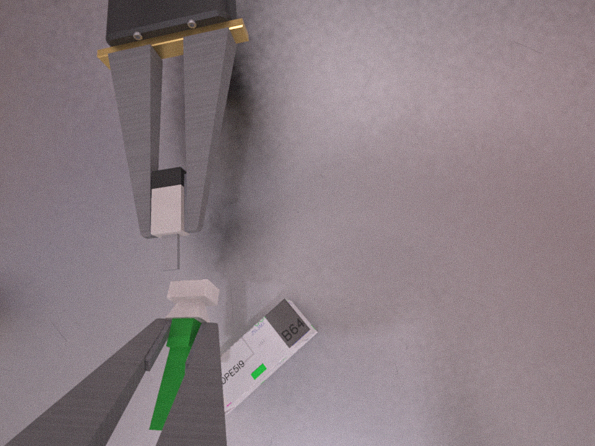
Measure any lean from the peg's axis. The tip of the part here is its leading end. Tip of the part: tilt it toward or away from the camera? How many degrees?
Toward, 13°
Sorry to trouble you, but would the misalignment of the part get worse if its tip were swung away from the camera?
Yes
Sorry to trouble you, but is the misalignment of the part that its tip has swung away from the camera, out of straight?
Yes
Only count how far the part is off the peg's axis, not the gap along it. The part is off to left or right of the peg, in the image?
Right
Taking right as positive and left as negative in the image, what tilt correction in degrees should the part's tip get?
-12°
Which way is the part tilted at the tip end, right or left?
Right
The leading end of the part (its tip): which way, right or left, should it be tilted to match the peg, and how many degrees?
Left, 12°
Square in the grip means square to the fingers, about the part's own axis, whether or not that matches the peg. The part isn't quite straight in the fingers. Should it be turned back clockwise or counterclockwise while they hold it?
It should be turned back clockwise, 21 degrees.
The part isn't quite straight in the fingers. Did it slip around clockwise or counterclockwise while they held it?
It slipped around counterclockwise, 21 degrees.
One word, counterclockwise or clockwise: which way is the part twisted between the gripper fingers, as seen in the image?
counterclockwise
